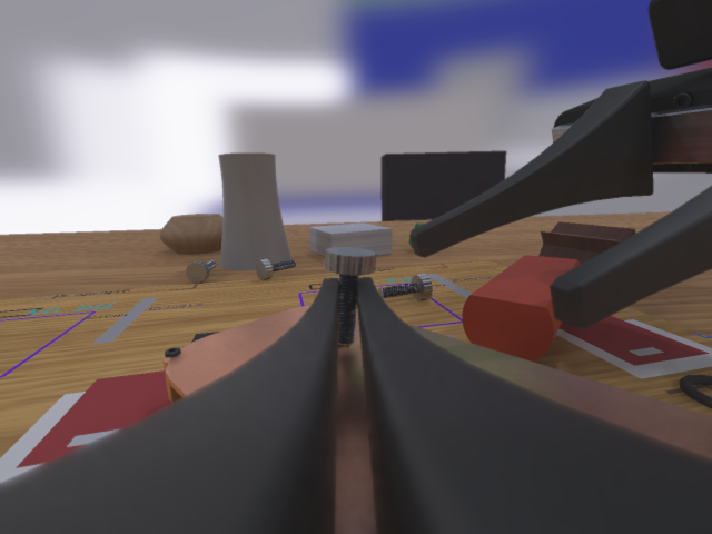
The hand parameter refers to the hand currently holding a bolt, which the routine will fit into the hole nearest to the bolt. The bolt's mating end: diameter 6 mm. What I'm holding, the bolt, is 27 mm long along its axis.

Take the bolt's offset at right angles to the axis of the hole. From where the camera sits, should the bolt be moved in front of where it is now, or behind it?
behind

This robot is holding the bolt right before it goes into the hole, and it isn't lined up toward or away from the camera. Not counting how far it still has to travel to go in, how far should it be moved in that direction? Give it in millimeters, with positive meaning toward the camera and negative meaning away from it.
-2.3 mm

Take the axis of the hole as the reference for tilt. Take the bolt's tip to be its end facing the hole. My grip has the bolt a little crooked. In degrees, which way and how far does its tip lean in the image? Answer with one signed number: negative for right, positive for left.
5.8°

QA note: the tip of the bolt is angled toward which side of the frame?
Left

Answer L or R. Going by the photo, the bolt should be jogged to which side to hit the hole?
L

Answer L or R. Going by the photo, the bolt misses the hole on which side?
R
